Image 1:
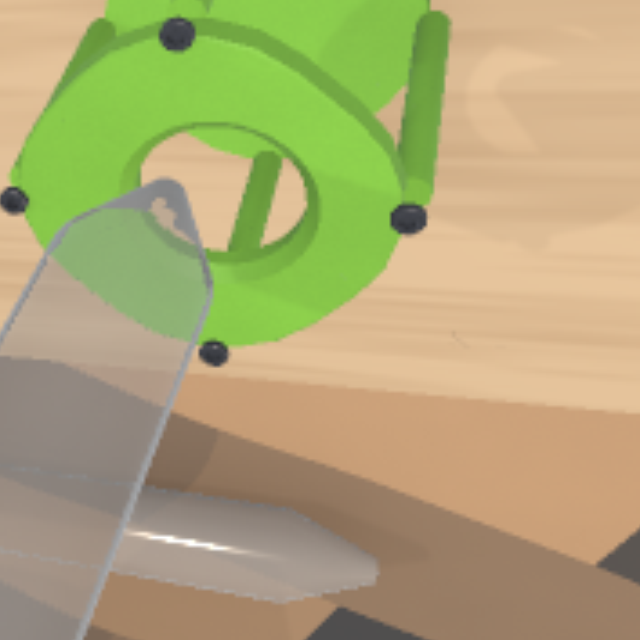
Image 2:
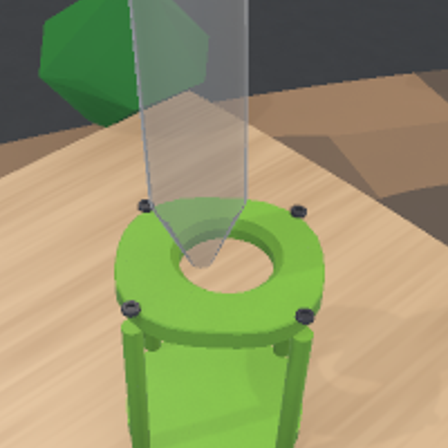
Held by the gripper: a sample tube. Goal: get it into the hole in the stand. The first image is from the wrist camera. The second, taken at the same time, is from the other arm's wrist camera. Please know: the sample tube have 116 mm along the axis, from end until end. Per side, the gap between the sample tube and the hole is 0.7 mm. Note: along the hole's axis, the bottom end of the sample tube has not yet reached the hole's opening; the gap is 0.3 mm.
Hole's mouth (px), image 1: [215, 206]
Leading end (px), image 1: [167, 194]
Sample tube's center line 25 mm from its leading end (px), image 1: [114, 305]
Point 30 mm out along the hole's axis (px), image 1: [169, 350]
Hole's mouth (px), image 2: [227, 253]
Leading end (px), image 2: [201, 260]
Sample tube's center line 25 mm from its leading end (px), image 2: [197, 175]
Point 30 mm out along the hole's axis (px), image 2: [231, 148]
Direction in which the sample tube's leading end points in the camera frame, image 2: [0.05, 0.64, 0.77]
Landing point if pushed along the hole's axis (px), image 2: [201, 261]
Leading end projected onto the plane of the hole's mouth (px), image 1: [167, 193]

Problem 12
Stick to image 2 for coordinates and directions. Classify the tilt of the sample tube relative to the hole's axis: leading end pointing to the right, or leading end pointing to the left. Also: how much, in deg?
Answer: 2.5° right

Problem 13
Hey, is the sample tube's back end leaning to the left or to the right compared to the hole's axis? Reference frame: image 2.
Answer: Left

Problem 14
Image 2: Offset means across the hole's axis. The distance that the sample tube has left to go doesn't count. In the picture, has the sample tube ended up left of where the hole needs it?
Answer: Yes

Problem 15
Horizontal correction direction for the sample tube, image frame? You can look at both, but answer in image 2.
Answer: right
